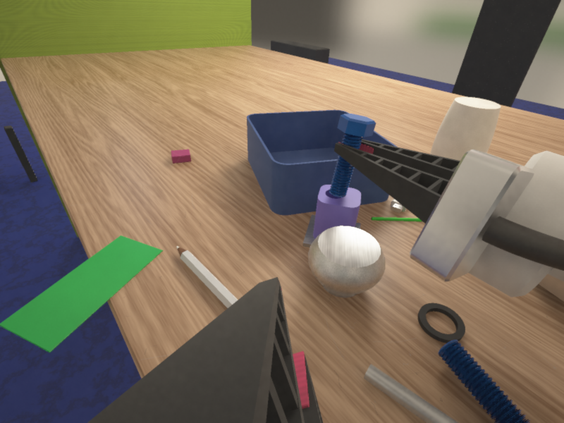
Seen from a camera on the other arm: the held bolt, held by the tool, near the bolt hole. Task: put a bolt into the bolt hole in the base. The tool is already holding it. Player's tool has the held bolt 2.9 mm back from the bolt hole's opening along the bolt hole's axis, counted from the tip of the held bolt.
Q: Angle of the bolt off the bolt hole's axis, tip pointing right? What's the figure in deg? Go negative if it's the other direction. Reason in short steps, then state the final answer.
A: Tip at (337, 193)
50 mm back along its center line: (352, 139)
If it were straight, that would be at (346, 140)
The difference has a component of 5.8 px right
At about 1.25 px/mm, that's 5.8 / 1.25 = 4.6 mm
Its upper end leans asin(4.6 / 50) = 5° that way, so its tip points left
So: -5
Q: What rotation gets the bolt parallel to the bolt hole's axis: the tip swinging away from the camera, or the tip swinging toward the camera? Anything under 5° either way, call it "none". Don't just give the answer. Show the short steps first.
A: If it were straight, the bolt would be seen about 59° from end-on
It's seen about 67° from end-on
Its upper end leans 67 - 59 = 8° away from the camera, so its tip points toward the camera
So: Away
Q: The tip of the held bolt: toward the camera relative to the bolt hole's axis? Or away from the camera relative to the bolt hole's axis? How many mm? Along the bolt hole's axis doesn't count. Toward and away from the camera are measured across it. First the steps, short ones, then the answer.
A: Tip at (337, 193), bolt hole at (334, 193)
Gap along the axis ≈ 2.9 mm
Pushed straight in, it lands at (337, 196)
Its miss has a component of 2.0 px toward the camera
Scale that way ≈ 0.56 px/mm
Offset = 2.0 / 0.56 = 3.6 mm
So: Toward, 3.6 mm
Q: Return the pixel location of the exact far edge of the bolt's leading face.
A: (337, 190)
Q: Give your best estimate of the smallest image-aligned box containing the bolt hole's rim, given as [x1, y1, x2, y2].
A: [325, 189, 343, 198]
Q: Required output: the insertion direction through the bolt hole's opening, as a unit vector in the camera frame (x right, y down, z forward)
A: [-0.05, 0.81, 0.58]
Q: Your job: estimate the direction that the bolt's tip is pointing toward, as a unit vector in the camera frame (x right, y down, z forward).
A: [-0.16, 0.86, 0.49]
